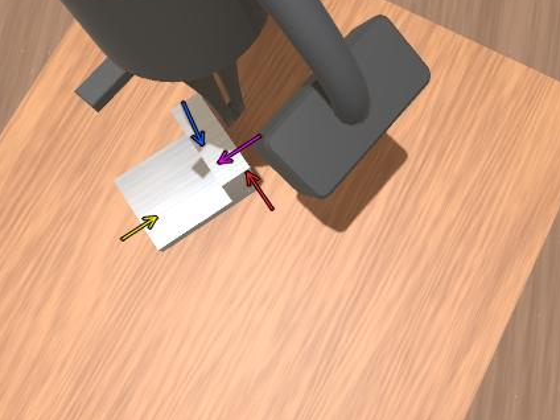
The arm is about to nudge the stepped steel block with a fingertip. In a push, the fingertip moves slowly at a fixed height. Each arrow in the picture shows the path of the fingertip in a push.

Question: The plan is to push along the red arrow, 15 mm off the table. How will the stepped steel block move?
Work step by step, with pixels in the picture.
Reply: The push goes from (272, 209) to (247, 173).
In the picture, it goes mostly up.
The center of mass is at (200, 168).
The push's line passes right of the center of mass.
Pushing up, right of the center of mass, turns it counterclockwise.
Answer: It slides, and turns counterclockwise by about 10° (seen from above).
